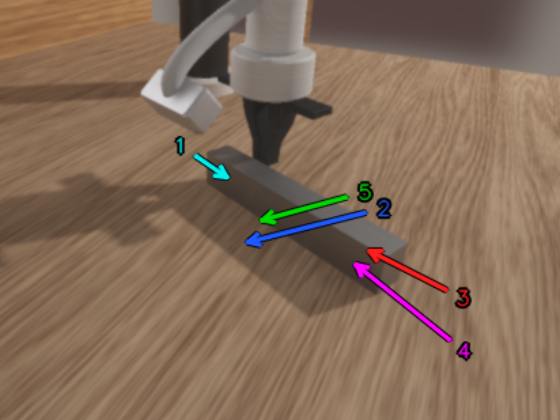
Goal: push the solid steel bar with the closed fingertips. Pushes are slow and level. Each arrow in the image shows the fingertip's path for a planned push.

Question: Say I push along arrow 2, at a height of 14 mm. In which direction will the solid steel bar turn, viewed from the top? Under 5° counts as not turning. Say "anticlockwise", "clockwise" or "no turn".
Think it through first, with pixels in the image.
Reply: The push goes from (365, 212) to (248, 242).
In the image, it goes mostly left.
The center of mass is at (290, 207).
The push's line passes below the center of mass.
Pushing left, below the center of mass, turns it clockwise.
Answer: clockwise
